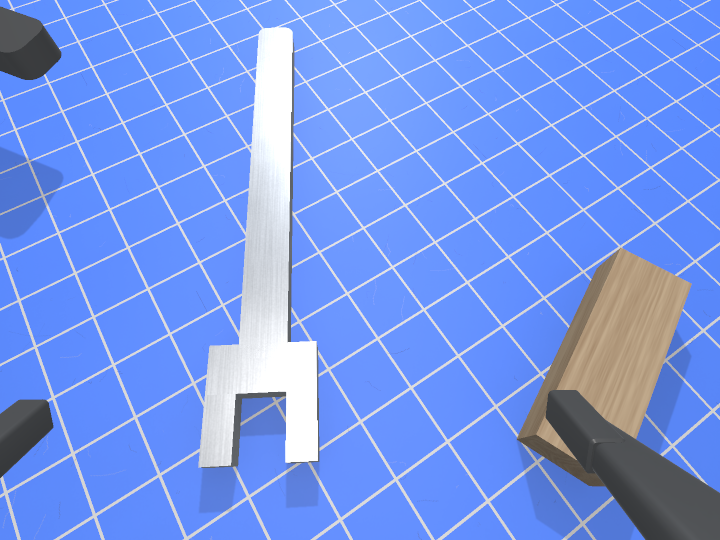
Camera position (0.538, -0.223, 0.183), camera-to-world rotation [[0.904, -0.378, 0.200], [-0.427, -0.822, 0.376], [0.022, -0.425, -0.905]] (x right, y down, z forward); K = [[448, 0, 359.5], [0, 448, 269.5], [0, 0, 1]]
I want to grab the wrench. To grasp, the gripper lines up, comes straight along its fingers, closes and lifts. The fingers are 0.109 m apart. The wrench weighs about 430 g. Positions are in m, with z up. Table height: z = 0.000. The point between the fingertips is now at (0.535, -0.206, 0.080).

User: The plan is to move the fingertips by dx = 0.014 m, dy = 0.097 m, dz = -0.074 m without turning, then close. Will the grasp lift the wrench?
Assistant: Yes

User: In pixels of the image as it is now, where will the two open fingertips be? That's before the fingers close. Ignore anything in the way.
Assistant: (145, 220) and (384, 219)

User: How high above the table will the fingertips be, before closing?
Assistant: 0.006 m
